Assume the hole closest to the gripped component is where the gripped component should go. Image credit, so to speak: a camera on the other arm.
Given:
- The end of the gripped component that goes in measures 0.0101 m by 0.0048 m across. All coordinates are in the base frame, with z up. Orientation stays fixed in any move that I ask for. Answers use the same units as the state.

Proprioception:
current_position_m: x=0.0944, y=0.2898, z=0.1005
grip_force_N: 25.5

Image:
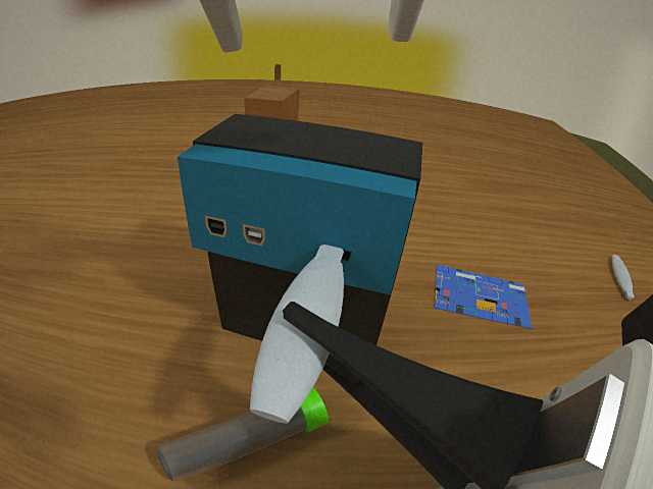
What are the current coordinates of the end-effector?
x=0.0944, y=0.2898, z=0.1005
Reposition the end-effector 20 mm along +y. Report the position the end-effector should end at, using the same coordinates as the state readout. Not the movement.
x=0.0944, y=0.3098, z=0.1005
